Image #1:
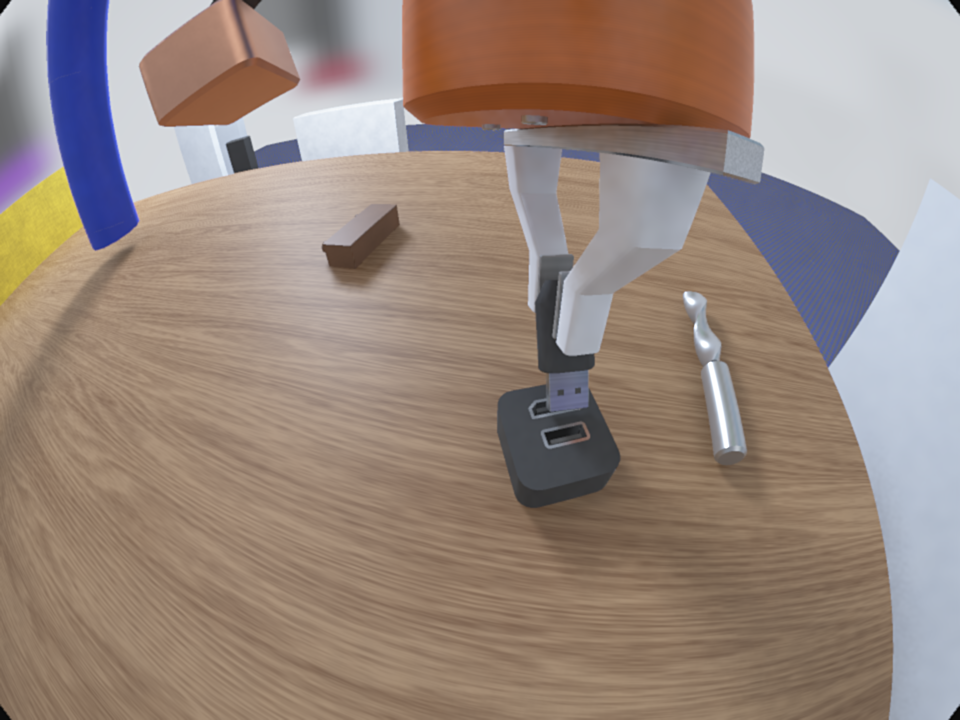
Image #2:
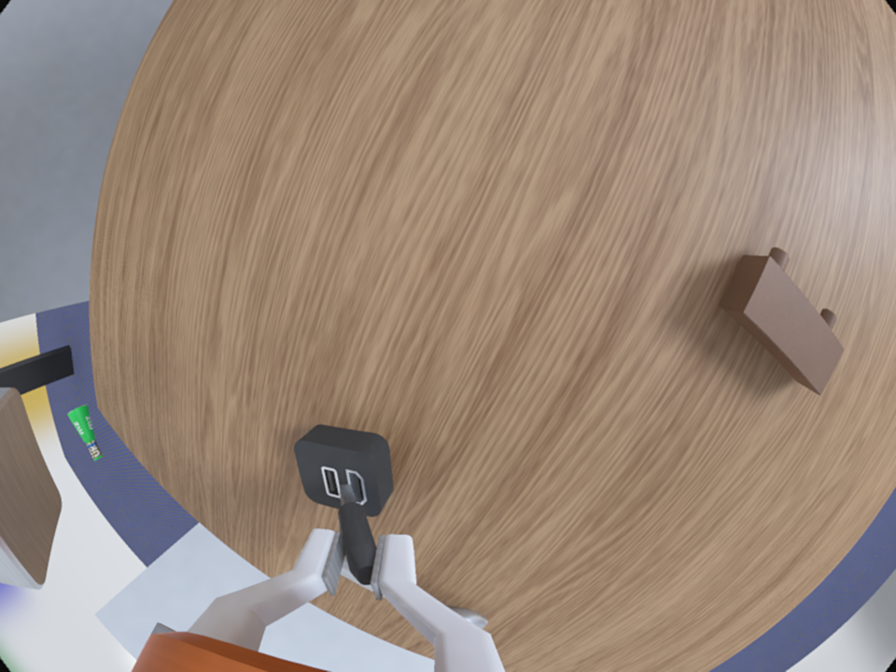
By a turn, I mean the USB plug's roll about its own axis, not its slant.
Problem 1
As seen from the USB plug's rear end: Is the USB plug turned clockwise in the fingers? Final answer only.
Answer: Yes

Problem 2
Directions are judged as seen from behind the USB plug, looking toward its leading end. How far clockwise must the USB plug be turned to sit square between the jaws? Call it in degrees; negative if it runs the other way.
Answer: -8

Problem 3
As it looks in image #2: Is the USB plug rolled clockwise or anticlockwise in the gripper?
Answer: Clockwise

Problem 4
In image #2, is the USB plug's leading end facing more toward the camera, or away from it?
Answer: Away

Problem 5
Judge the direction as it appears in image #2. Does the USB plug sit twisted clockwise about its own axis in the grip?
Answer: Yes
